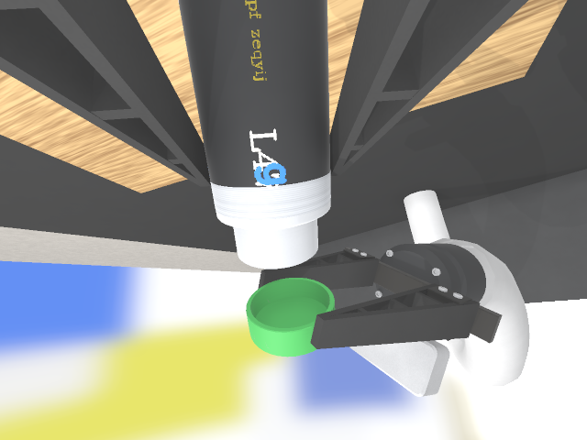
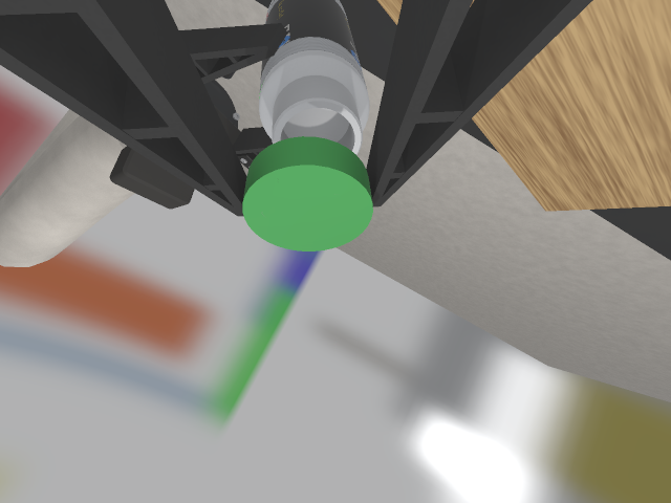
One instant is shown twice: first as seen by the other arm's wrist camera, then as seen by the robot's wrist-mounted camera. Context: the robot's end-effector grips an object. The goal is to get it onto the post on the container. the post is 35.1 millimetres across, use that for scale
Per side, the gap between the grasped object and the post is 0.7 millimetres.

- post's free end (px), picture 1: (278, 248)
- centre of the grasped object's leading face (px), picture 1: (290, 300)
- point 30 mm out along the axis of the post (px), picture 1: (283, 305)
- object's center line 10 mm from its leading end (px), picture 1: (292, 318)
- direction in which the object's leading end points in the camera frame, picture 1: [-0.09, -0.95, -0.31]
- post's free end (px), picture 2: (318, 142)
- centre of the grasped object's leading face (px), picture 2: (308, 187)
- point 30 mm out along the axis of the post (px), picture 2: (323, 199)
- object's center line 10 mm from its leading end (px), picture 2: (308, 210)
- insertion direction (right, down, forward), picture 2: [-0.09, -0.83, 0.55]
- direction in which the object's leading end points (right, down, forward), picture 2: [-0.05, -0.83, 0.55]
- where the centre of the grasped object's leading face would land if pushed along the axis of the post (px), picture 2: (306, 141)
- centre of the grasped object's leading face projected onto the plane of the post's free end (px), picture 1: (285, 251)
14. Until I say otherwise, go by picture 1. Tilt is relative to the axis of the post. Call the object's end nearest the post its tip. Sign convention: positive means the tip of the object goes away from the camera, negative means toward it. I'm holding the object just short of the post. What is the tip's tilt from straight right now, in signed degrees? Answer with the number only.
2
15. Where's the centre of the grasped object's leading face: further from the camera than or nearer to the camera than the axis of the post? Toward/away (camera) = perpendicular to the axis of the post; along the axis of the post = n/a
nearer
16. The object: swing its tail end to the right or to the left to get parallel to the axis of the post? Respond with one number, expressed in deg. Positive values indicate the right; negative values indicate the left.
-1
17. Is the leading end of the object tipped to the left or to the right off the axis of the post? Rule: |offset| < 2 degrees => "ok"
ok
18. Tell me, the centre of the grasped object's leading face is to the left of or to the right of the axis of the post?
right
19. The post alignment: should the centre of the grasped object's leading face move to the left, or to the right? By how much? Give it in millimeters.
3 mm left
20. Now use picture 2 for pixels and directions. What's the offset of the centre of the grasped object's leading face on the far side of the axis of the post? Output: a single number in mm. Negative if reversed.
-1
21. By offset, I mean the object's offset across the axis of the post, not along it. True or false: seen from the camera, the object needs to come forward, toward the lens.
False
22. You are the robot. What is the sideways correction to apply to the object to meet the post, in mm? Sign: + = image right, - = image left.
+5 mm
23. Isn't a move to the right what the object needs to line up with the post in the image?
Yes
